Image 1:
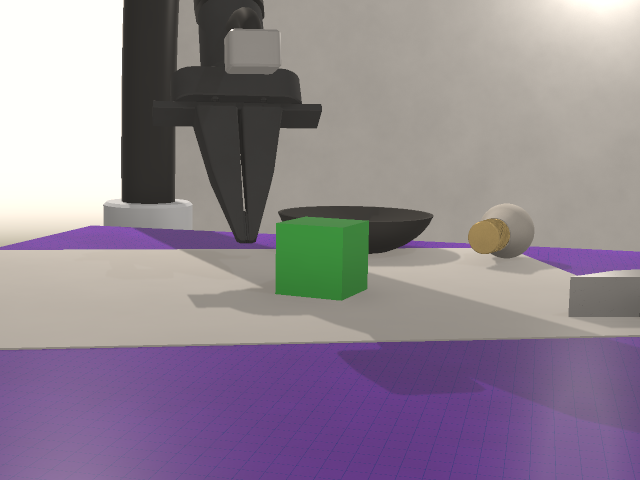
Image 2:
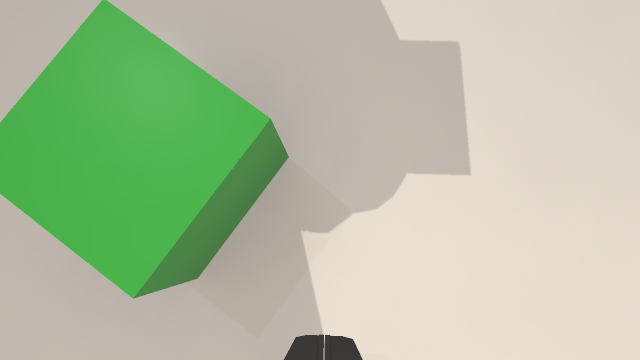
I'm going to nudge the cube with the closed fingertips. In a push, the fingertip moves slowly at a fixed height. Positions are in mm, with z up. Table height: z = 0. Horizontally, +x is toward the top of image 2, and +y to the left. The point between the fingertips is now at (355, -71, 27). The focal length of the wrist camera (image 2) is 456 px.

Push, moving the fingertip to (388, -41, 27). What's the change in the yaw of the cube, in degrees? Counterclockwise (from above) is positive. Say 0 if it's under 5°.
0

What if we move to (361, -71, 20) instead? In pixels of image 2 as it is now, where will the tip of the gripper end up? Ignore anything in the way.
(324, 310)
